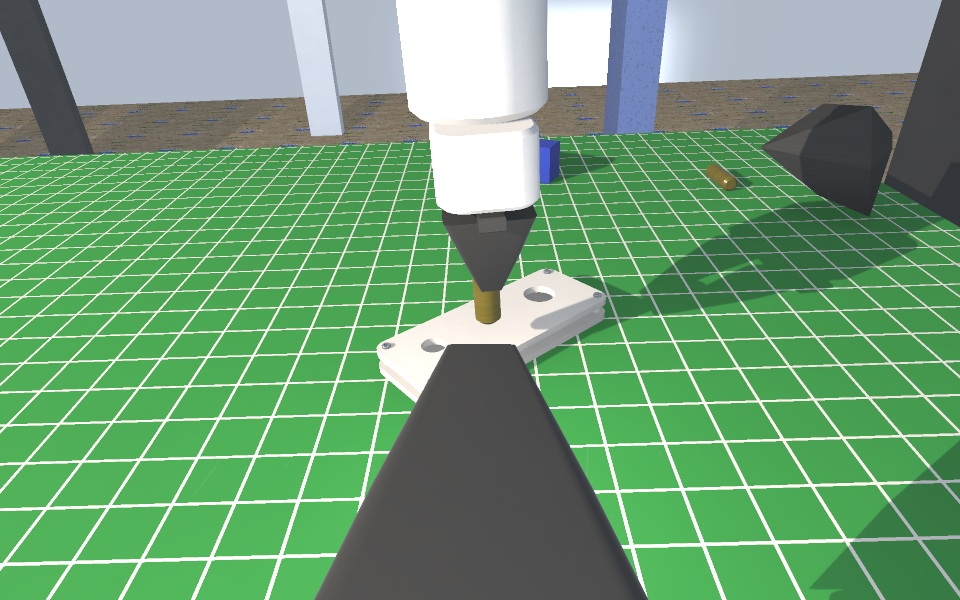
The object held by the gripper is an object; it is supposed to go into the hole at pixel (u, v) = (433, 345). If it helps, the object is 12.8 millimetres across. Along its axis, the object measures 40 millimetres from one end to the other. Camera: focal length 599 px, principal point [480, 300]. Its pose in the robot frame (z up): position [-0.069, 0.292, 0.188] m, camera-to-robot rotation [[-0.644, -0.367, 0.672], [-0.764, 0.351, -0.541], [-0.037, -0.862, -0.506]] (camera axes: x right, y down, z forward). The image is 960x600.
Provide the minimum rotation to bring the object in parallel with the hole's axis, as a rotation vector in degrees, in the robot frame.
[1, -1, 0]
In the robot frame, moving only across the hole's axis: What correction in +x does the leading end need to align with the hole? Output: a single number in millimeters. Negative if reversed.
18.5
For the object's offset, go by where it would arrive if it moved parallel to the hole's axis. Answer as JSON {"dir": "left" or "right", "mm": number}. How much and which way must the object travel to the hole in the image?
{"dir": "left", "mm": 28.3}
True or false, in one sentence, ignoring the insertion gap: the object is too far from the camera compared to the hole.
False, it is not too far from the camera.
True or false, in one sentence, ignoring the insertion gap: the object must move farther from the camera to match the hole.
True, it must move farther from the camera.
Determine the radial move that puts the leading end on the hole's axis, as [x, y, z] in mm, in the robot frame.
[18.5, 21.6, 0.0]
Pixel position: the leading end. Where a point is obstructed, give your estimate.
[488, 319]
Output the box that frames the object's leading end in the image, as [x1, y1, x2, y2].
[479, 315, 497, 324]
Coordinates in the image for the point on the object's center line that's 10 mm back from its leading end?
[487, 302]
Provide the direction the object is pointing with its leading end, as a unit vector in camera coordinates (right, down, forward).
[0.06, 0.86, 0.50]
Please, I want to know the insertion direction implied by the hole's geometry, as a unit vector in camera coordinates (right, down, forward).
[0.04, 0.86, 0.51]
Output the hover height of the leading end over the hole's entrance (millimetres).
14.4 mm
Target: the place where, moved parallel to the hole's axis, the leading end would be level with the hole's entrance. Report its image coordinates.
[489, 343]
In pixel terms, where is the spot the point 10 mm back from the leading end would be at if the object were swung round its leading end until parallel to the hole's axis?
[487, 302]
